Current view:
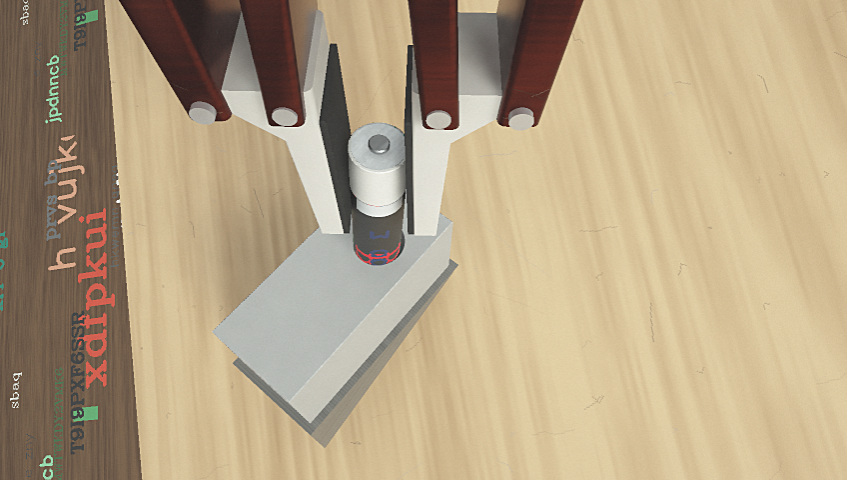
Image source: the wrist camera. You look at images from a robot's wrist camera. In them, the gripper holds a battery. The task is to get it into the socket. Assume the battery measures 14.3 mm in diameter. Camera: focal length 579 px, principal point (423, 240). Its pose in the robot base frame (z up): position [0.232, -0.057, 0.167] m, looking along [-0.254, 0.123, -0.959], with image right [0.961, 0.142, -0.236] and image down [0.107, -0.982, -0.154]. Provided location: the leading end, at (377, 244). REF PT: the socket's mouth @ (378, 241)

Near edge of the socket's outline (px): (382, 264)
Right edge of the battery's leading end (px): (400, 242)
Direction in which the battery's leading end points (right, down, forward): [-0.08, 0.46, 0.89]
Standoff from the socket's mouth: 6.7 mm
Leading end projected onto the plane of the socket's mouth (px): (378, 254)
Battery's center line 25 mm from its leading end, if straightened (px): (370, 203)
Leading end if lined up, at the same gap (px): (377, 231)

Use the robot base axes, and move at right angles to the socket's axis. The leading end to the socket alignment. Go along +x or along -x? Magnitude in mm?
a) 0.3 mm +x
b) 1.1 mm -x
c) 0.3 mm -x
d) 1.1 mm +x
b

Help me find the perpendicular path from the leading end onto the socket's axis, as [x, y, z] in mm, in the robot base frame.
[-1.1, 4.3, -1.3]

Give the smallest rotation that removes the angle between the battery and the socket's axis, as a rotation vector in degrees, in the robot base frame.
[1, -4, 1]

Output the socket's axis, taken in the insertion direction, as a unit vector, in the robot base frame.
[-0.18, -0.33, -0.93]

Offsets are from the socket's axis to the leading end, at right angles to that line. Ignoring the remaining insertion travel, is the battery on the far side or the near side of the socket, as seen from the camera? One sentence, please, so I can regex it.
It is on the near side.

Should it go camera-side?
No.

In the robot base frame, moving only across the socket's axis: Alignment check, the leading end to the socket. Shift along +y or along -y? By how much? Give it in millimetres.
4.3 mm +y
